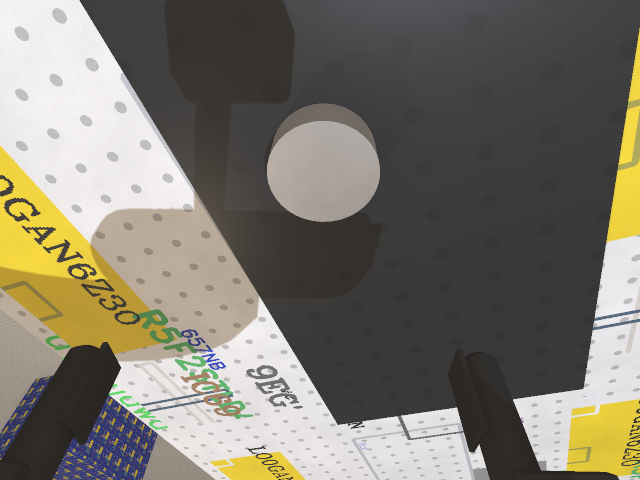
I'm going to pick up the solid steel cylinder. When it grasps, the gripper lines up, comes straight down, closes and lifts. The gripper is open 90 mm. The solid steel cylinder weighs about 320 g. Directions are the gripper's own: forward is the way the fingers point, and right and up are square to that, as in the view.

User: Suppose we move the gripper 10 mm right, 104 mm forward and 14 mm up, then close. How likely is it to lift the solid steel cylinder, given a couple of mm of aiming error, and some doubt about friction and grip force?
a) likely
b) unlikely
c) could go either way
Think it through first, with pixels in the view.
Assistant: Open fingertips: (224, 142) and (421, 145)
Their height above the table: 8 mm
Way in: clear.
The fingers overlap it by 13 mm from their tips.
Width at the pads: 48 mm
Once gripped, the pads press on it about 5° from head-on.
Weight: about 320 g
Center of mass: (323, 165), 9 mm horizontally from the middle of where it's gripped
The pads can hold that.
Answer: a

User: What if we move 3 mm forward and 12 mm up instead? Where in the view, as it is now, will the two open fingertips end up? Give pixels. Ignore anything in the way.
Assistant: (105, 317) and (459, 324)

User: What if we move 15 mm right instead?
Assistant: (172, 355) and (509, 361)

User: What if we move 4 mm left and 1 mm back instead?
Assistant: (100, 356) and (438, 362)

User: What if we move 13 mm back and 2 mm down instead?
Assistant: (95, 407) and (463, 414)

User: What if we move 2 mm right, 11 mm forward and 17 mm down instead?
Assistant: (153, 356) and (437, 361)

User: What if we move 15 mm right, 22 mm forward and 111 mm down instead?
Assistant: (236, 454) and (421, 458)
